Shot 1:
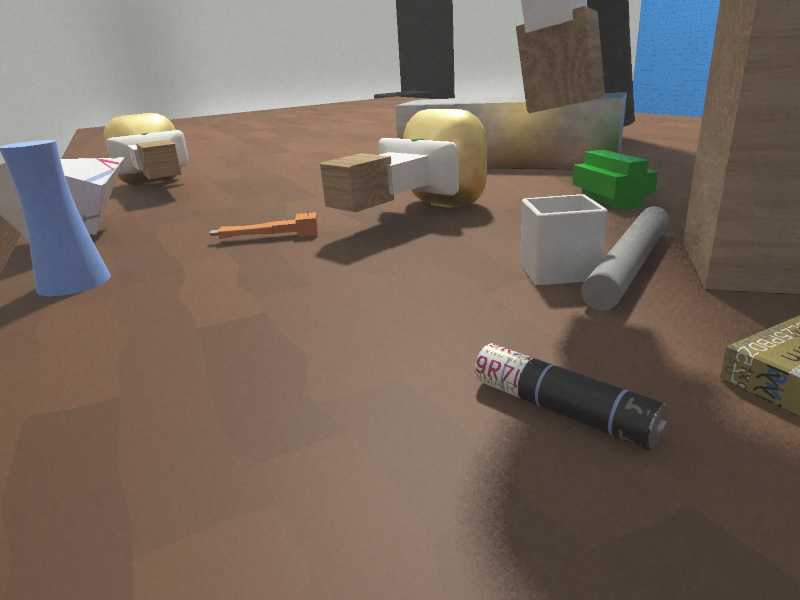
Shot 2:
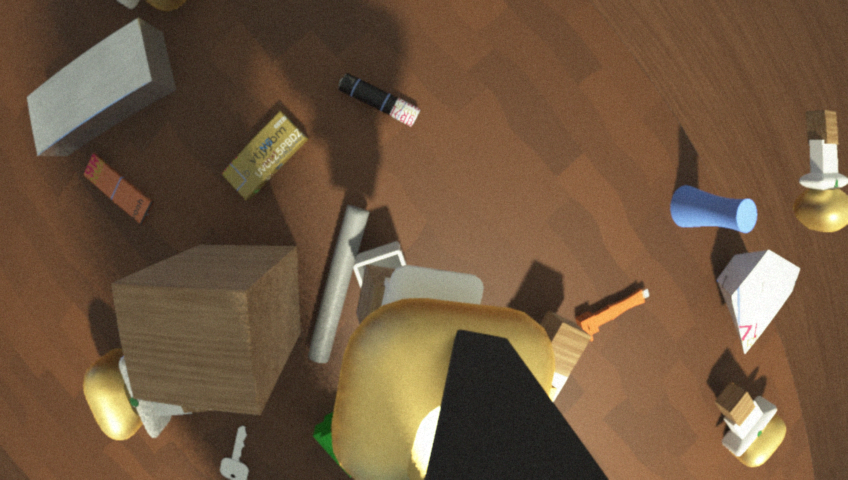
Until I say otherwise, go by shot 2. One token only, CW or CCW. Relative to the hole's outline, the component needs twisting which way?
CCW

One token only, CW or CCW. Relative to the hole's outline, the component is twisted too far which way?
CW

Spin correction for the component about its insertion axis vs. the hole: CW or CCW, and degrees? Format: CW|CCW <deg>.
CCW 30

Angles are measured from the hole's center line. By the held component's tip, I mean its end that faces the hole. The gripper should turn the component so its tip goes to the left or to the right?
So the tip goes to the right.

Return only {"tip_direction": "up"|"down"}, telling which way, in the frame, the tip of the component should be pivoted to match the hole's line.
{"tip_direction": "down"}

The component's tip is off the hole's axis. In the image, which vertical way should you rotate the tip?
Down

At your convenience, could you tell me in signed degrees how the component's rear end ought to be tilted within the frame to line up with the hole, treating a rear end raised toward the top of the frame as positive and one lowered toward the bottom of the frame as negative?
+5°

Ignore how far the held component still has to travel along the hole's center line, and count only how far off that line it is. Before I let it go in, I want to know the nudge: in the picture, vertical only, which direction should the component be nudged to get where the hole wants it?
Down

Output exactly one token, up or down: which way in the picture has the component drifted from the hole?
up
